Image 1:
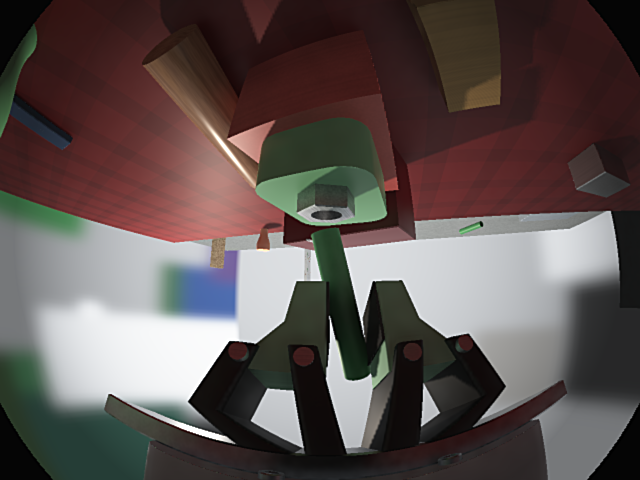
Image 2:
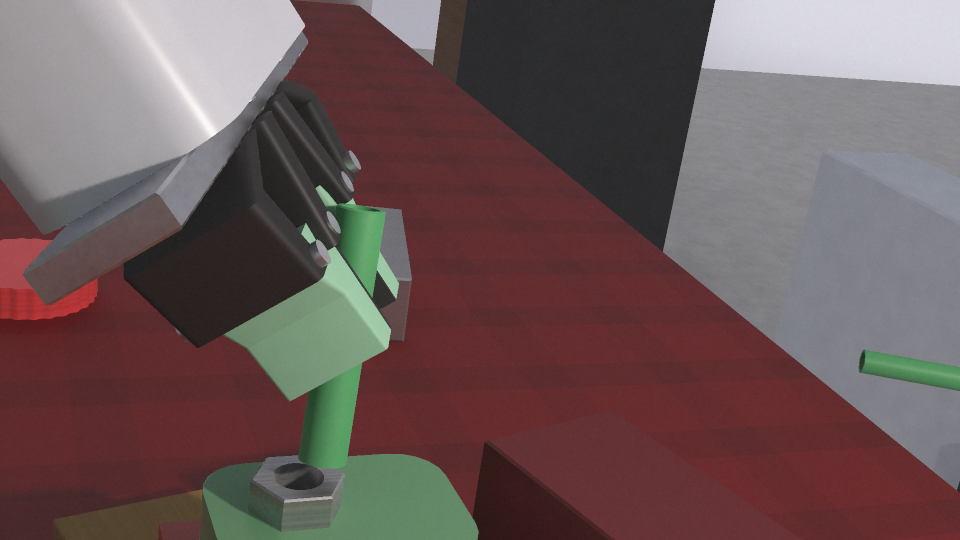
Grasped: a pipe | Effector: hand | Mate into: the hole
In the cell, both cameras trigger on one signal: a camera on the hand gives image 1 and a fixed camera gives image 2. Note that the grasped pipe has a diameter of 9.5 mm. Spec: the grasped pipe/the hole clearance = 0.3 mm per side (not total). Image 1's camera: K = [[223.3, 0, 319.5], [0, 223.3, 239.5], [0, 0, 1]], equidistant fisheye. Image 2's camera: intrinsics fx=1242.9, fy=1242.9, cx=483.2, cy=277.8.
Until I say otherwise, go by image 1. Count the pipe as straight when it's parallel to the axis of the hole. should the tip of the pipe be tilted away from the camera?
yes
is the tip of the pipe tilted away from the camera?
no
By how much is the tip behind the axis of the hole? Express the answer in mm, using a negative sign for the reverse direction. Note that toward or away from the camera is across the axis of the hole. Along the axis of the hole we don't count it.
4.3
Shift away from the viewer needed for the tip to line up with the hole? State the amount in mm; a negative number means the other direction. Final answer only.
-4.3
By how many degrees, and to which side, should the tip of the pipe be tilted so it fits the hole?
13° to the right
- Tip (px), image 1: [325, 232]
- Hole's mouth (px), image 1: [326, 215]
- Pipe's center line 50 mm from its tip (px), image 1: [357, 373]
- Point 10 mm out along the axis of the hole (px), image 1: [326, 246]
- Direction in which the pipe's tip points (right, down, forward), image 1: [-0.22, -0.96, 0.18]
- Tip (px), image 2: [322, 460]
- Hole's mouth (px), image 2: [298, 476]
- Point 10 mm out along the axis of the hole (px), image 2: [303, 432]
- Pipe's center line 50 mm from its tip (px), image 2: [361, 209]
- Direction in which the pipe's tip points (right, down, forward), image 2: [-0.17, 0.98, 0.14]
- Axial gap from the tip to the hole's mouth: 4.4 mm
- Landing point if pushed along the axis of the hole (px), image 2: [320, 480]
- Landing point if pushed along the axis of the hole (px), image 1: [325, 219]
